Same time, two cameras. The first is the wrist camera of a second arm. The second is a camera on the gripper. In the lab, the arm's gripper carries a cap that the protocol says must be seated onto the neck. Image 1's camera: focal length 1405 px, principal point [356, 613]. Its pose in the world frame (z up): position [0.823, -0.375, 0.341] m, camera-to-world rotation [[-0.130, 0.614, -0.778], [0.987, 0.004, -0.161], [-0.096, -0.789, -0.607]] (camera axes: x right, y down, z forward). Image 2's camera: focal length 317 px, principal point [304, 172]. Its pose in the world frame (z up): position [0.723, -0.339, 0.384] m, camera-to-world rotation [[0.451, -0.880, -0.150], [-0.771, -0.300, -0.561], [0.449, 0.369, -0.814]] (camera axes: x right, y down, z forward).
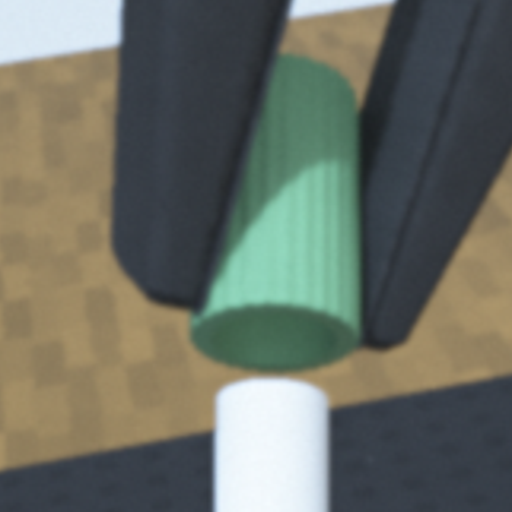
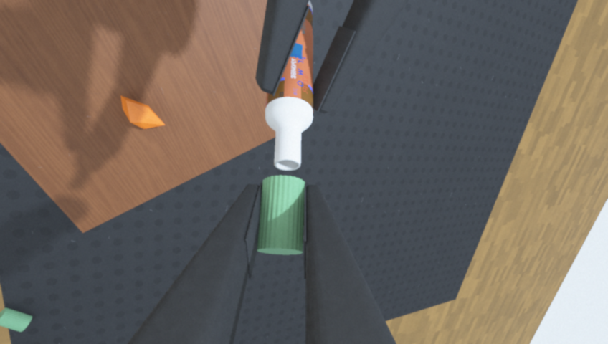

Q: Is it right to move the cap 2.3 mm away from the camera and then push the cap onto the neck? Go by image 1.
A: Not yet. That move goes the wrong way. Tilt the cap's tail end 3° toward the camera, pivoting on its leading end. Shift the cap 2.3 mm toward the camera. Then push it straight on.
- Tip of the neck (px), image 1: [272, 398]
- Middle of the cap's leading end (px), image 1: [274, 340]
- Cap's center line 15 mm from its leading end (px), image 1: [275, 207]
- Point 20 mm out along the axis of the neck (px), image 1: [274, 210]
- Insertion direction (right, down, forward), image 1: [0.00, 0.98, -0.18]
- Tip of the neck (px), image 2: [287, 165]
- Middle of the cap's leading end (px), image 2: [284, 182]
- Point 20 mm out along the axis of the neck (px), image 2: [285, 212]
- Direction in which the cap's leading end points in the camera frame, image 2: [0.04, -0.93, 0.37]
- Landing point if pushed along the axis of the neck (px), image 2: [284, 167]
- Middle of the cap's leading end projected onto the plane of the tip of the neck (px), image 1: [273, 405]

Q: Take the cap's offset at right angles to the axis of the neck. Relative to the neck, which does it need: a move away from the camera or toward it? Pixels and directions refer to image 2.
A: toward

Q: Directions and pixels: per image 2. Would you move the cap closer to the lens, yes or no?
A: Yes
